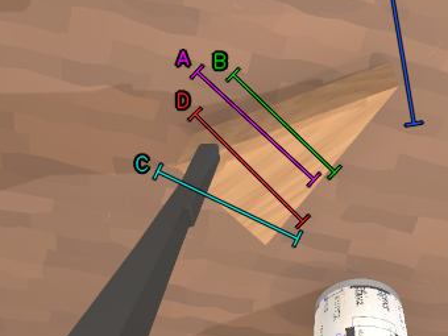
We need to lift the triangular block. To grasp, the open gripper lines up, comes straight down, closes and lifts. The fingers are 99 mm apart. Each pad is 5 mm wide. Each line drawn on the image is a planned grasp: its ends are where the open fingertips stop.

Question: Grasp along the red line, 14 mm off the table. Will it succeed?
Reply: Yes
